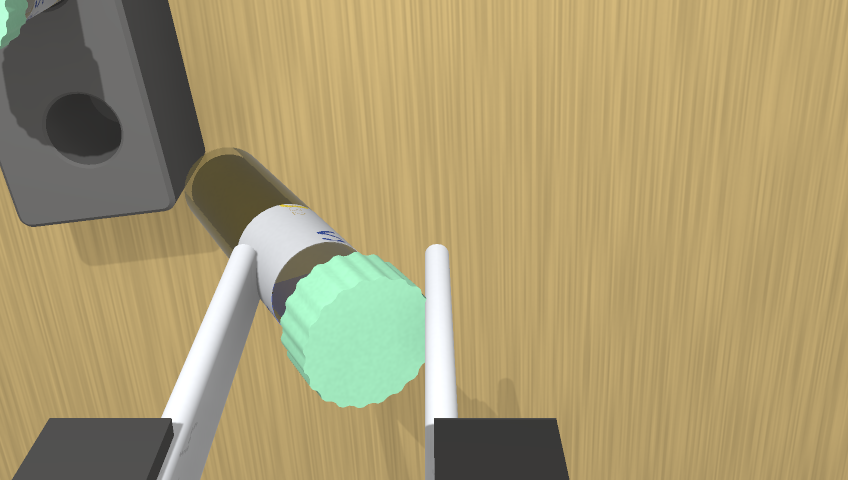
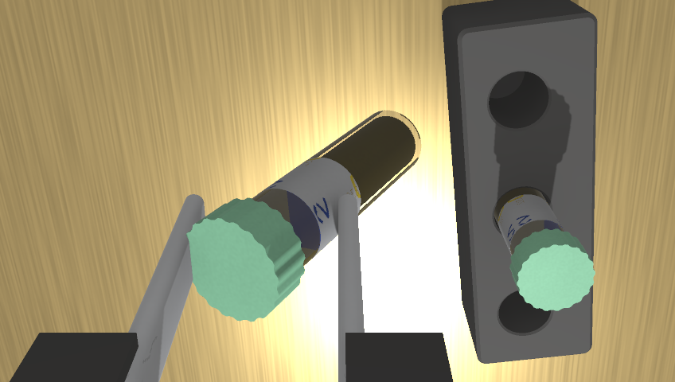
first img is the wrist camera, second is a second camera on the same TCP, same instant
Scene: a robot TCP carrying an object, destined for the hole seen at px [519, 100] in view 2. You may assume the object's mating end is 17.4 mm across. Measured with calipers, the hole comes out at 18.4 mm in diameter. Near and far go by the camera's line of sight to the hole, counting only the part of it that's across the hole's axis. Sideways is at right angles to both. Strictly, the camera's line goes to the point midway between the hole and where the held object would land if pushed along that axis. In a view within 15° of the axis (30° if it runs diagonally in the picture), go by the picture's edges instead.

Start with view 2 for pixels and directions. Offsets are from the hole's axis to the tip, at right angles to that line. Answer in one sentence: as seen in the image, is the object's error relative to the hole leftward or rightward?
Its error is leftward.
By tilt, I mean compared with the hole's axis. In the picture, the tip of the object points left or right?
right
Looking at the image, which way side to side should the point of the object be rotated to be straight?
Left
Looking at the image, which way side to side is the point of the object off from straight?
Right
